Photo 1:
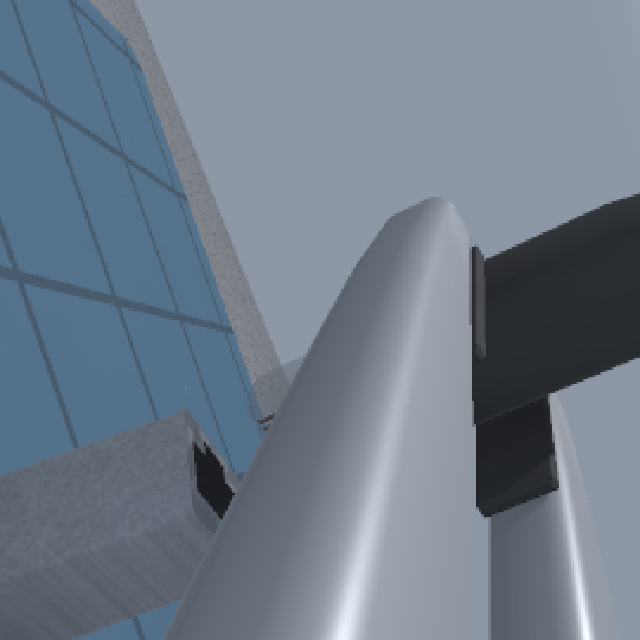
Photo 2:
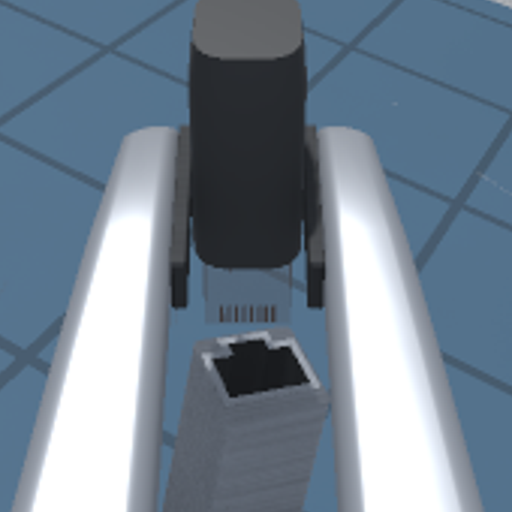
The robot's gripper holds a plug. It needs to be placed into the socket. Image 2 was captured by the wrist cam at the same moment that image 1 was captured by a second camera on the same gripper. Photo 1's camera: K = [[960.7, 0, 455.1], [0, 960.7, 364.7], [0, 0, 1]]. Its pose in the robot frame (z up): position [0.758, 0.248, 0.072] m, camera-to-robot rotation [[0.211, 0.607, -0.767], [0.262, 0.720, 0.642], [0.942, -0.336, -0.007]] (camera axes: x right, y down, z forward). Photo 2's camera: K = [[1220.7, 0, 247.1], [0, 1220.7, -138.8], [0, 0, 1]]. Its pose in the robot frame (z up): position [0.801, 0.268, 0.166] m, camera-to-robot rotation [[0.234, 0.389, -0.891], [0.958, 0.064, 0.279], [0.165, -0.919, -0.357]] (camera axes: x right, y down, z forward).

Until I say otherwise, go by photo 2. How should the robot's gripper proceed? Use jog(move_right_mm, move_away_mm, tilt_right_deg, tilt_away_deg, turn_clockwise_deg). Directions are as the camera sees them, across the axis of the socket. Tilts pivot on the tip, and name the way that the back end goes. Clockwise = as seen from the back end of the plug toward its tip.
jog(3.7, -2.5, 8, 12, -22)
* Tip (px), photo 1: (277, 431)
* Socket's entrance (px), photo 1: (217, 493)
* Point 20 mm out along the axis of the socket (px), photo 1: (384, 433)
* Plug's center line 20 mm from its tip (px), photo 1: (432, 363)
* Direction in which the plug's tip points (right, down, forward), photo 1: [-0.89, 0.39, 0.24]
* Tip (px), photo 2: (247, 304)
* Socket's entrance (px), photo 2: (260, 371)
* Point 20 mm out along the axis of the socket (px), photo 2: (286, 254)
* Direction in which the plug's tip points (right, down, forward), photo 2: [0.00, 0.85, 0.52]
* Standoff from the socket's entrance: 8.4 mm
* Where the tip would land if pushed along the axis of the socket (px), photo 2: (237, 351)
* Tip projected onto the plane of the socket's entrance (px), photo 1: (208, 456)

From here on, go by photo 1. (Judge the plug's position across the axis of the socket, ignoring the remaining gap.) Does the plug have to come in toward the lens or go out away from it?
in

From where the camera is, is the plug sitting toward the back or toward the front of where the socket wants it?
back
